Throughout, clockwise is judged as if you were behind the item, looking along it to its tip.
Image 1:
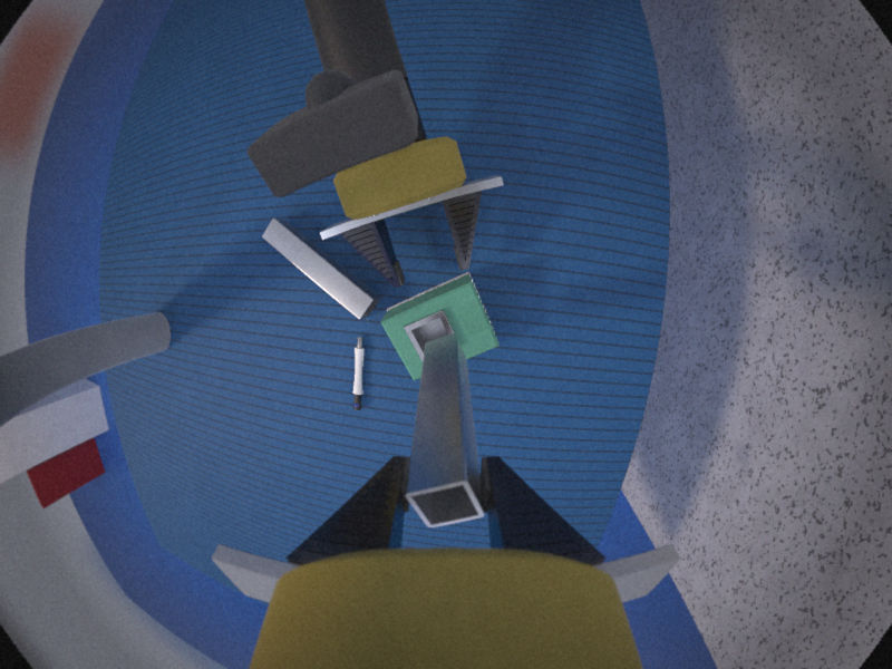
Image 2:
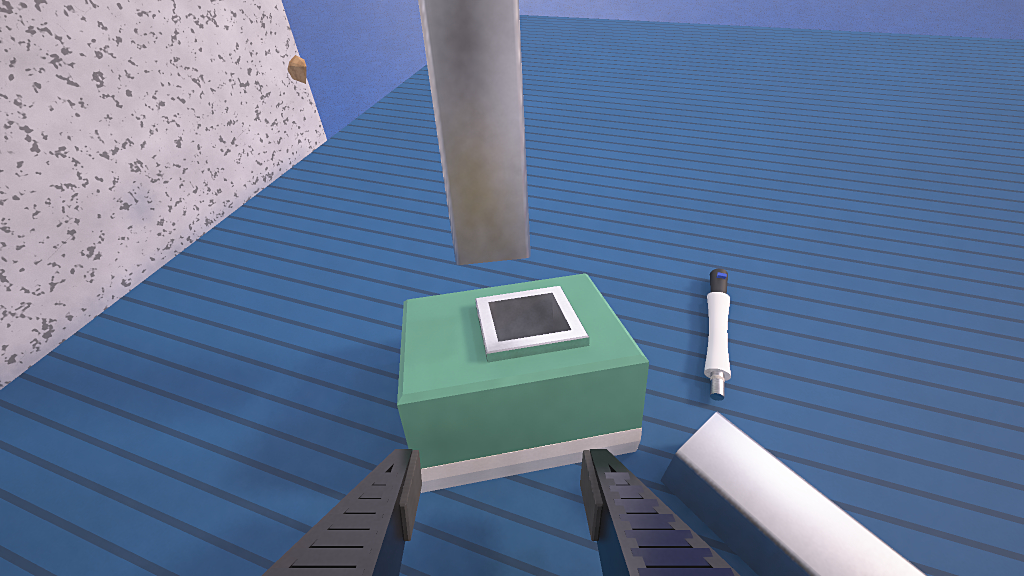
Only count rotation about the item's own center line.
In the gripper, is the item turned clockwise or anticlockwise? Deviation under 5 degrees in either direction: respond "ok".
anticlockwise

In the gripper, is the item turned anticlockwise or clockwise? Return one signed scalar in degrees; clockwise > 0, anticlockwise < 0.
-20

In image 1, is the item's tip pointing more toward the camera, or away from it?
away
